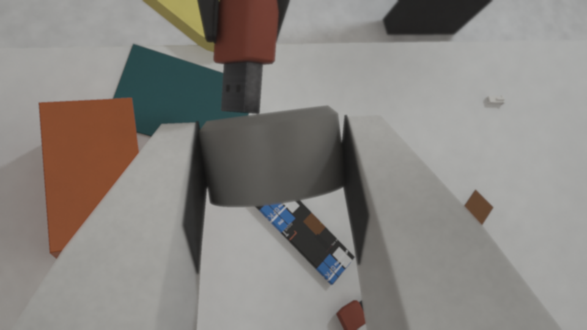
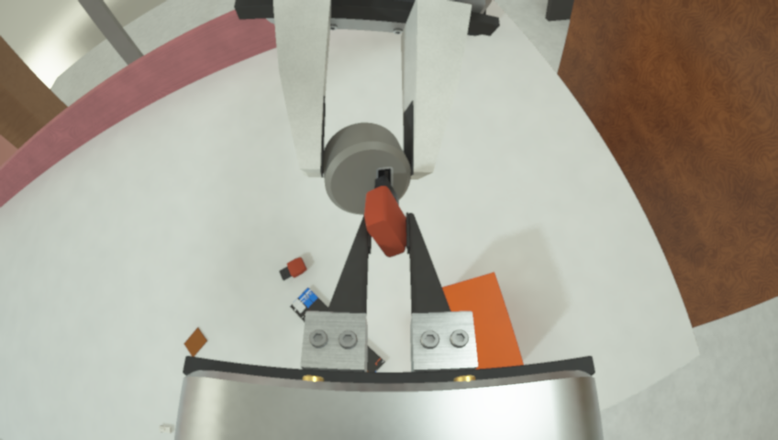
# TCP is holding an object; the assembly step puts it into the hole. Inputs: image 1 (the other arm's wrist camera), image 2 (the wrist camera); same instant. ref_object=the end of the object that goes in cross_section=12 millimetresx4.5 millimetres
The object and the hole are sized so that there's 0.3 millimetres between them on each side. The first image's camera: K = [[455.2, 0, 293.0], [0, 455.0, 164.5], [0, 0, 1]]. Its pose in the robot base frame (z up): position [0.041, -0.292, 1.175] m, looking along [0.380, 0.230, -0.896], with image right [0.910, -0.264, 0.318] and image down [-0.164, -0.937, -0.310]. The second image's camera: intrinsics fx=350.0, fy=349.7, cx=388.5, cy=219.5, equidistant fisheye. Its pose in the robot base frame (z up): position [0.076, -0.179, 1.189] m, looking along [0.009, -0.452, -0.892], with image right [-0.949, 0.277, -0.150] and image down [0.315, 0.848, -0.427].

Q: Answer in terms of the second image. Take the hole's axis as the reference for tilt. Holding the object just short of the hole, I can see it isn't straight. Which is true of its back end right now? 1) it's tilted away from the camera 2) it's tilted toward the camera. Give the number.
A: 2
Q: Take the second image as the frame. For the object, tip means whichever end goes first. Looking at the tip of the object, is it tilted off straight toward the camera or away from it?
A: Away
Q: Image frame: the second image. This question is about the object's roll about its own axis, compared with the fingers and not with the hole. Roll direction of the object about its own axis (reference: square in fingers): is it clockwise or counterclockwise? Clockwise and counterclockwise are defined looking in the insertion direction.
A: counterclockwise
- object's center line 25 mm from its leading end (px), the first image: (246, 8)
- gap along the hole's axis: 1 mm
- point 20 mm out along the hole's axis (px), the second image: (396, 215)
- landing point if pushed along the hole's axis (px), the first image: (240, 117)
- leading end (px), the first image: (239, 112)
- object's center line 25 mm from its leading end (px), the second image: (386, 230)
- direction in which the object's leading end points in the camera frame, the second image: [0.00, -0.62, 0.78]
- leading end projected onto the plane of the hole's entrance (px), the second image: (386, 186)
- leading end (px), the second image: (387, 188)
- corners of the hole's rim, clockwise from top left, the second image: (377, 169), (391, 168), (391, 195), (378, 196)
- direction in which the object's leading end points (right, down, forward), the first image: [-0.08, 0.99, 0.11]
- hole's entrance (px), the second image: (384, 182)
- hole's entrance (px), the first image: (243, 116)
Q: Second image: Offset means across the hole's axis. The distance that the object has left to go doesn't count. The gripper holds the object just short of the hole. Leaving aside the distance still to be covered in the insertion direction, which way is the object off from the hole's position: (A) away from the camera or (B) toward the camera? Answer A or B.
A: A
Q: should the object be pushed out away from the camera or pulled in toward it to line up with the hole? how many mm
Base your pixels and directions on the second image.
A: pulled in toward the camera, 2 mm
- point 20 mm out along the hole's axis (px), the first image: (231, 33)
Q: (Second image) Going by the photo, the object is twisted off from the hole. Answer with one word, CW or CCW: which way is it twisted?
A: CCW
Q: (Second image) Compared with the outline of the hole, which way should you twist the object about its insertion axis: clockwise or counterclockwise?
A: Twist it clockwise.
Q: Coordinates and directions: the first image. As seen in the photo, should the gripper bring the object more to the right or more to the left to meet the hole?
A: It should bring it more to the right.
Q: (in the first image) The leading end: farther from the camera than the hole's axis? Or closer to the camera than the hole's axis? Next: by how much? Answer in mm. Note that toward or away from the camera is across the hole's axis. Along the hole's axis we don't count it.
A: farther, 2 mm
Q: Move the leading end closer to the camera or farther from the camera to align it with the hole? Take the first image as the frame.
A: closer
